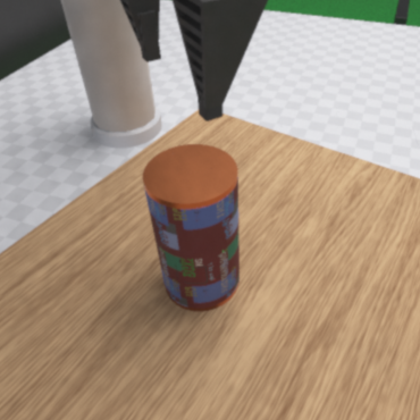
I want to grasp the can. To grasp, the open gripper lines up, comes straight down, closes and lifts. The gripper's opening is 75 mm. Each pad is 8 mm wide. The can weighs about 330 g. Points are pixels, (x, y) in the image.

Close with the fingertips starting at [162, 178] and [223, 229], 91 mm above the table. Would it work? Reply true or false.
true
